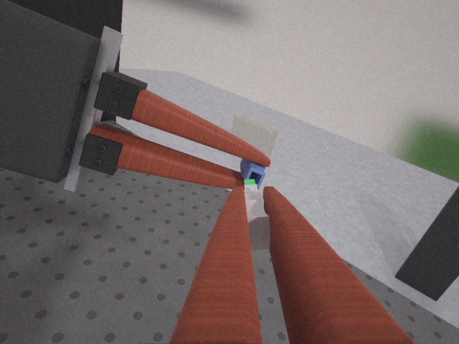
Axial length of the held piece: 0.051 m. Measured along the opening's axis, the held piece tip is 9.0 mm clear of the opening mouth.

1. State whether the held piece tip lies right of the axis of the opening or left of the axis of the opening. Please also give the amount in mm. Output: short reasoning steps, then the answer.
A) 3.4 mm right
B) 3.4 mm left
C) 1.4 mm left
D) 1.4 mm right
Tip at [249, 184], opening at [254, 178]
Gap along the axis ≈ 9.0 mm
Pushed straight in, it lands at [248, 178]
Its miss has a component of 6.2 px left
Scale that way ≈ 1.82 px/mm
Offset = 6.2 / 1.82 = 3.4 mm
=> B

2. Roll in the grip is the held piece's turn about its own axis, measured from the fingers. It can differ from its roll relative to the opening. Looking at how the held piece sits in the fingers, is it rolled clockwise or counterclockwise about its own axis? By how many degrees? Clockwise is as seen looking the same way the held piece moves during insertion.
counterclockwise, 5°

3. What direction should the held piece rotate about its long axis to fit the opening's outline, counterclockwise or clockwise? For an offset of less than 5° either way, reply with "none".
clockwise

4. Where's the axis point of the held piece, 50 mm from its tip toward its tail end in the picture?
[258, 232]

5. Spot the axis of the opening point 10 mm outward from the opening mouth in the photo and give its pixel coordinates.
[256, 184]

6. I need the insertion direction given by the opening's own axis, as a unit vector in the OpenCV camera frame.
[0.01, -0.28, 0.96]

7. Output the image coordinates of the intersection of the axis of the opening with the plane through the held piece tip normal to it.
[256, 183]

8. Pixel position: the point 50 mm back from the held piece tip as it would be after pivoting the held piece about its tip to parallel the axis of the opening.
[258, 232]
